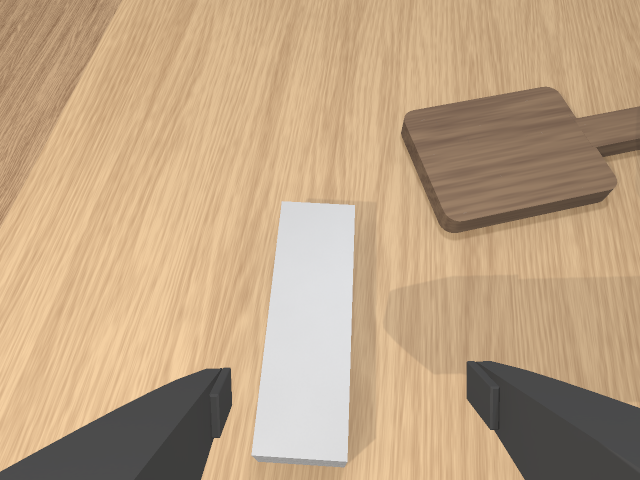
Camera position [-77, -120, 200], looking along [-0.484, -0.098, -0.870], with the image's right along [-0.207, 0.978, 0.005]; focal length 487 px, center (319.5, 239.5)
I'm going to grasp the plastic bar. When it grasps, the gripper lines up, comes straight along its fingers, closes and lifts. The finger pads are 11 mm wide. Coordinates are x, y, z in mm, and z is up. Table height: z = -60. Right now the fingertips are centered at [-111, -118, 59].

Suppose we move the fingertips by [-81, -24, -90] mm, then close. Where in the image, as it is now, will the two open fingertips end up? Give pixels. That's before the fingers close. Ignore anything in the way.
[259, 263] and [385, 260]

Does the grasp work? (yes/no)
yes

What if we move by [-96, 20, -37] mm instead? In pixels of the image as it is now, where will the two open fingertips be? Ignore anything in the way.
[352, 199] and [502, 196]

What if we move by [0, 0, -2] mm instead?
[233, 388] and [463, 381]

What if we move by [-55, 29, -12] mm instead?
[361, 256] and [548, 251]

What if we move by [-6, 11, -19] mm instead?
[279, 387] and [485, 382]

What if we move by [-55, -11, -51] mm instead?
[261, 281] and [416, 277]
